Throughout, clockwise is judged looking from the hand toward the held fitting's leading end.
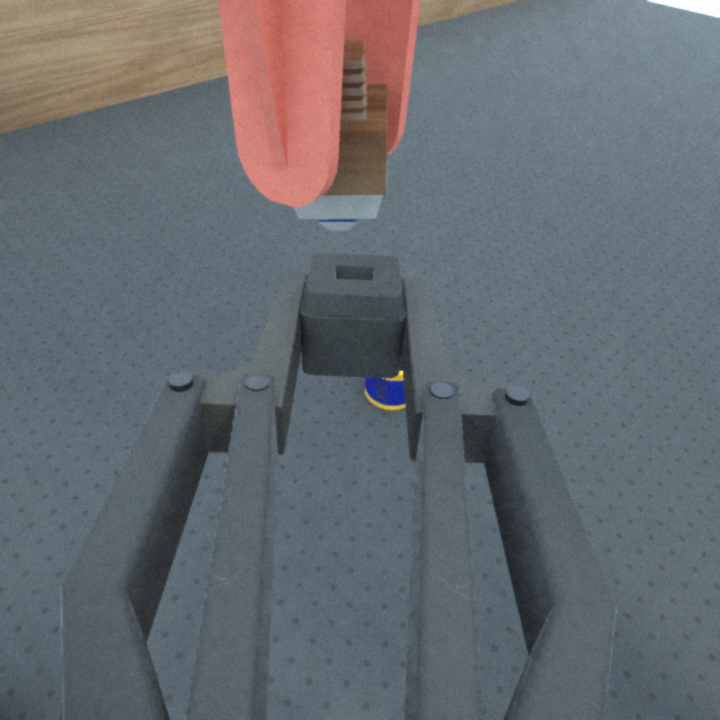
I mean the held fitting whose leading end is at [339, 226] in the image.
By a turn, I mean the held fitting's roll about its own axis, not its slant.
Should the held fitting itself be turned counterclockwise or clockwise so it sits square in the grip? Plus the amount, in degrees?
clockwise, 26.7°
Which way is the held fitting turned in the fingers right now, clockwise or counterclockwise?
counterclockwise
